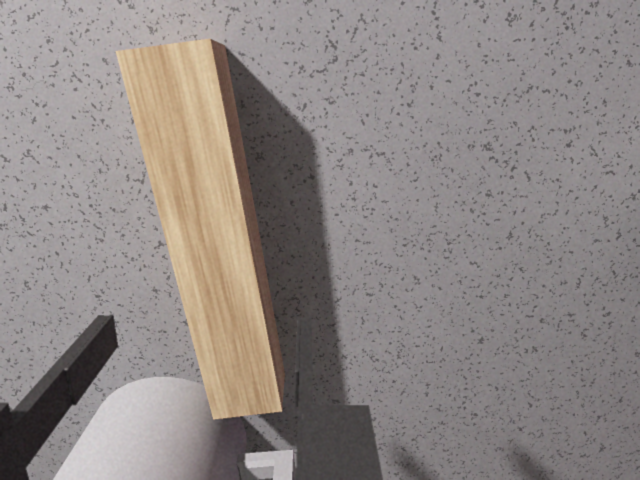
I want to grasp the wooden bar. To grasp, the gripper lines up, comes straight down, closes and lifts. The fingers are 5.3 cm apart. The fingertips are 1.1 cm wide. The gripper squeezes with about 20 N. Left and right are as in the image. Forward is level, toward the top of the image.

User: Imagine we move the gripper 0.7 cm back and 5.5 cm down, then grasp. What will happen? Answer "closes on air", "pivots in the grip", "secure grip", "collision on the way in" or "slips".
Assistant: secure grip

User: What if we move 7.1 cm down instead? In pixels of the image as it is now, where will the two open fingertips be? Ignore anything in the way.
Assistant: (182, 244) and (300, 246)

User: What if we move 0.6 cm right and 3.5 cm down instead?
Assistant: (171, 278) and (314, 280)
